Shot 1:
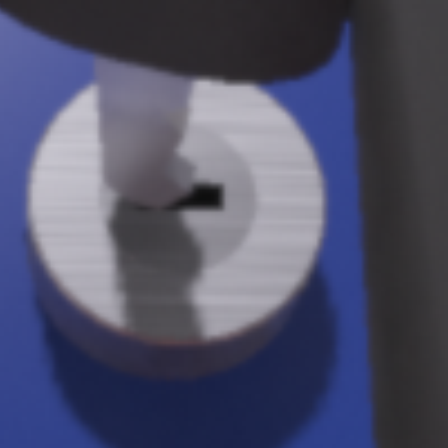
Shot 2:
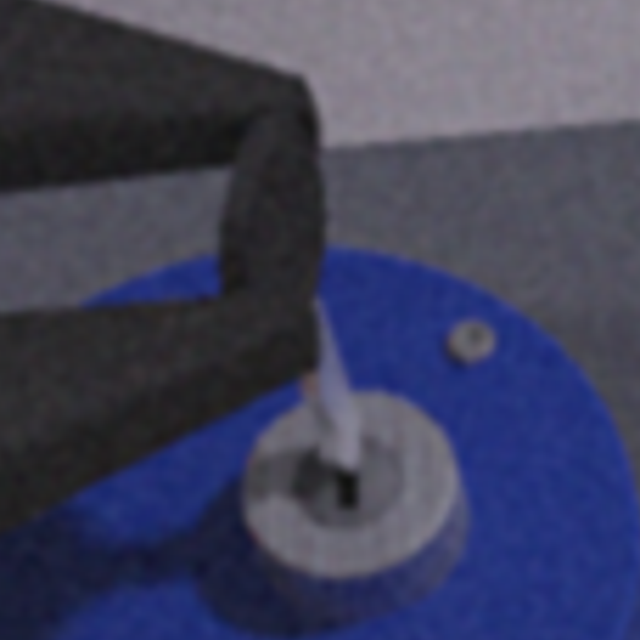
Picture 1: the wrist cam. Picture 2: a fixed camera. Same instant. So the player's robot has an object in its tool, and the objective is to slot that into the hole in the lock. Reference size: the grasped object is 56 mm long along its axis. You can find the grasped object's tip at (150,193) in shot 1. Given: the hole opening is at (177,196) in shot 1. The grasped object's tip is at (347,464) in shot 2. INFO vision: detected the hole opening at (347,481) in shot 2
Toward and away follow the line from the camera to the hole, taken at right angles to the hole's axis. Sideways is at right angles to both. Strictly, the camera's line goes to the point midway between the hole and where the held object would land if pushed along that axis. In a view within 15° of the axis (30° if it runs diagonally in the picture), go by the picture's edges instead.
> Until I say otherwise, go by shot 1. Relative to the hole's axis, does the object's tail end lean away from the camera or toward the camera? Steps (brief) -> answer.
Tip at (150,193)
30 mm back along its center line: (150,45)
If it were straight, that would be at (180,39)
The difference has a component of 12.1 px toward the camera
At about 12.58 px/mm, that's 12.1 / 12.58 = 1.0 mm
Its tail end leans asin(1.0 / 30) = 2° that way, so its tip points away from the camera
Final answer: Toward
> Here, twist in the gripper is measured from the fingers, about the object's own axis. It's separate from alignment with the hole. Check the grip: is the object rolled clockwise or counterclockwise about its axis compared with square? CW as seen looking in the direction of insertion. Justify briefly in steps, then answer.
Across its tip, its midline runs from (137,190) to (163,197)
Square in the fingers, that would run from (136,193) to (164,193)
So it's rolled about 15° clockwise
Final answer: Clockwise
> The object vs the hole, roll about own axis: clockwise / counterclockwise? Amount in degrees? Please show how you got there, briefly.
Across its tip, its midline runs from (137,190) to (163,197)
Matched to the hole, that would run from (136,193) to (164,193)
So it's rolled about 15° clockwise
Final answer: Clockwise, 15 degrees
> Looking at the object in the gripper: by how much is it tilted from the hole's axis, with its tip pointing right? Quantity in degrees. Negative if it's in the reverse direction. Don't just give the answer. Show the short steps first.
Tip at (150,193)
30 mm back along its center line: (150,45)
If it were straight, that would be at (180,39)
The difference has a component of 27.6 px left
At about 14.07 px/mm, that's 27.6 / 14.07 = 2.0 mm
Its tail end leans asin(2.0 / 30) = 4° that way, so its tip points right
Final answer: +4
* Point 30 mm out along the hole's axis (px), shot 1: (213,42)
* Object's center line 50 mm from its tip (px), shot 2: (260,201)
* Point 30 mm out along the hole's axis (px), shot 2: (301,344)
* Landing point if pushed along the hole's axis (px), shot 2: (347,464)
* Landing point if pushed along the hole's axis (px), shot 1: (150,194)
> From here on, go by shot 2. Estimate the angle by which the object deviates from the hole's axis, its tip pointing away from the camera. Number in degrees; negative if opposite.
-4
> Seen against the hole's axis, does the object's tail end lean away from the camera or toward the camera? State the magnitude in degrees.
Away, 4 degrees
